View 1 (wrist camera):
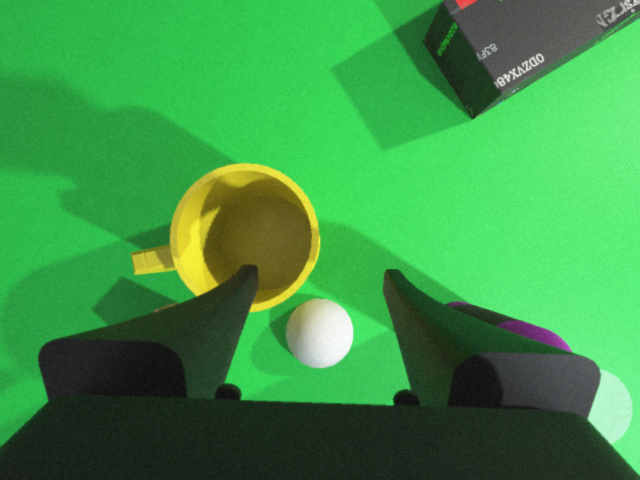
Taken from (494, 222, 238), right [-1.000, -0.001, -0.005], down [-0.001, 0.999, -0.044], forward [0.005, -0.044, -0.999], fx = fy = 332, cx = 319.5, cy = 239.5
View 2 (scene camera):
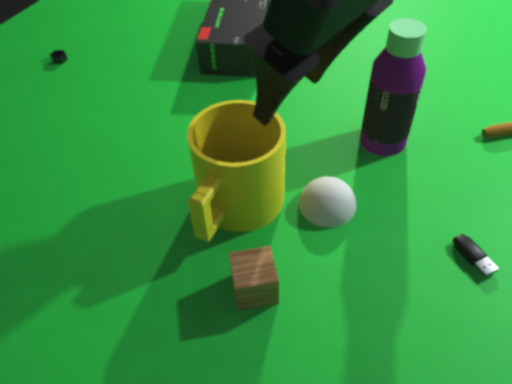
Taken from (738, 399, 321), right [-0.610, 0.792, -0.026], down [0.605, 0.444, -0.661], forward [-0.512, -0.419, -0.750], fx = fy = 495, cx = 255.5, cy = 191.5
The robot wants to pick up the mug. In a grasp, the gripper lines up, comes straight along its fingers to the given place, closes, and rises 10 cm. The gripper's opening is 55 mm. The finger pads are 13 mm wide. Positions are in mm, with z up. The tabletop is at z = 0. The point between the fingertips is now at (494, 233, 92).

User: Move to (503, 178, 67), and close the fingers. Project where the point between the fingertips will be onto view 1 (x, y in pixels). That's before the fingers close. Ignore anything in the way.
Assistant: (303, 169)

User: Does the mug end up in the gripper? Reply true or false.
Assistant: false

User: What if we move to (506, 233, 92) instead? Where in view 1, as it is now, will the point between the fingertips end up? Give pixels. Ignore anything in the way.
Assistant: (294, 279)

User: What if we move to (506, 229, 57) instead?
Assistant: (298, 267)
